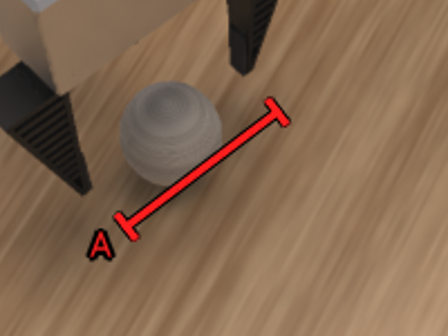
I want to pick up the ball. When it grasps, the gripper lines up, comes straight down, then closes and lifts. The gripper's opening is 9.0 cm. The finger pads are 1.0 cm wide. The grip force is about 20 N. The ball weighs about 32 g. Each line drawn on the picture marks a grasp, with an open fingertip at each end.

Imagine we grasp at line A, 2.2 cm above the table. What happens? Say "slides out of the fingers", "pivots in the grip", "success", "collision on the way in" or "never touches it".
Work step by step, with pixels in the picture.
Open fingertips: [126, 226] and [277, 112]
Way in: clear.
The fingers overlap it by 1.5 cm from their tips.
They meet a corner or a slope.
That's too steep for friction to hold.
Answer: slides out of the fingers
